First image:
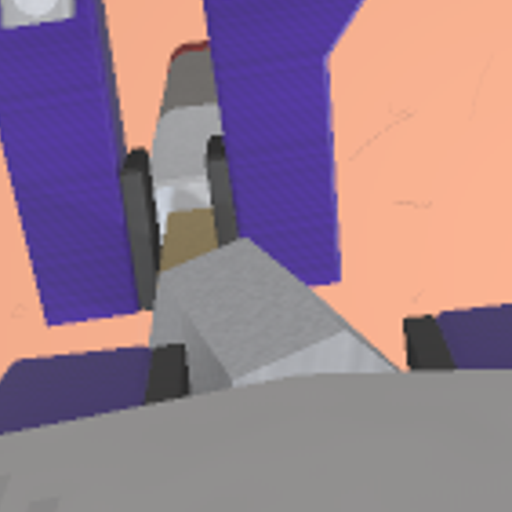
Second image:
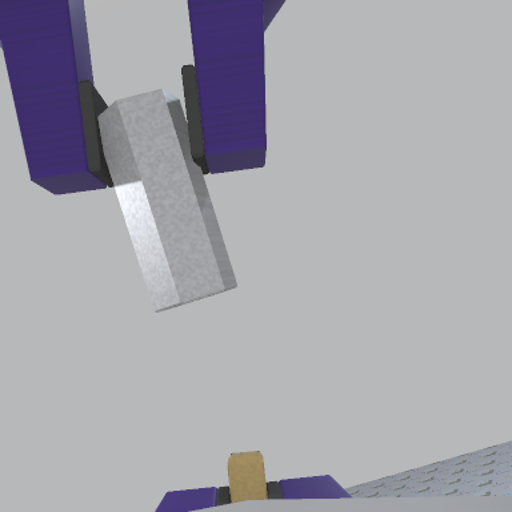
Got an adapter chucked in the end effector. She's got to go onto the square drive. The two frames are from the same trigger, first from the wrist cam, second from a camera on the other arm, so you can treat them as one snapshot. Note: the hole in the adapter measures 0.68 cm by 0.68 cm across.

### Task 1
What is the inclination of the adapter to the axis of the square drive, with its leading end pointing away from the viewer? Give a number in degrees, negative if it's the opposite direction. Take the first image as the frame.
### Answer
6
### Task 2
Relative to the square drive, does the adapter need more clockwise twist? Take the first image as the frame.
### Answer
No.
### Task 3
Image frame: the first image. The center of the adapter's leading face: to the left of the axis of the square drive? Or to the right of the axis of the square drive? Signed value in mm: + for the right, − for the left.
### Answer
3.4
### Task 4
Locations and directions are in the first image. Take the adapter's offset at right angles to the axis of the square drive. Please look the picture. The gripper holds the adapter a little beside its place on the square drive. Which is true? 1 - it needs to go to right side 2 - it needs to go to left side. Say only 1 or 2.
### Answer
2
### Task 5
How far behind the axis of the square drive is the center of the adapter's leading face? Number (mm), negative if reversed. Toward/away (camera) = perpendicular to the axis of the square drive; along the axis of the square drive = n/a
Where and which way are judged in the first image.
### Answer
-8.4
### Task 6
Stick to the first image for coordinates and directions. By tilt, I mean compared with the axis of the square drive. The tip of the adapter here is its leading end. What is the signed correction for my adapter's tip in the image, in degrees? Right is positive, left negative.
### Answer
10°
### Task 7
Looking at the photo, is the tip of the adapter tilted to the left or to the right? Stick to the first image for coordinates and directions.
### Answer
To the left.
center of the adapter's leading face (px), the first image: (230, 329)
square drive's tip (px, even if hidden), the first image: (191, 318)
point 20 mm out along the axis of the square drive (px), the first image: (186, 395)
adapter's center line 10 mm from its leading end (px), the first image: (254, 360)
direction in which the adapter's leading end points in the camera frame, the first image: [-0.17, 0.03, 0.98]
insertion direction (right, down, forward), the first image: [0.00, -0.07, 1.00]
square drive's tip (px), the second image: (244, 454)
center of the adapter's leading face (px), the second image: (197, 299)
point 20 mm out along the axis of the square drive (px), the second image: (232, 342)
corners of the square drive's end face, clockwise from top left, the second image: (230, 452), (259, 450), (259, 455), (229, 458)
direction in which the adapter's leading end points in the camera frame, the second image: [0.30, 0.95, 0.05]
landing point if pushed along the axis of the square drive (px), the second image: (215, 466)
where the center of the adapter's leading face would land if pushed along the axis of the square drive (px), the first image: (230, 233)
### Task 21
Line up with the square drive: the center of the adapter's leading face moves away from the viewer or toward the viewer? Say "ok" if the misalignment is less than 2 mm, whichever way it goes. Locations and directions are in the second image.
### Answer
away
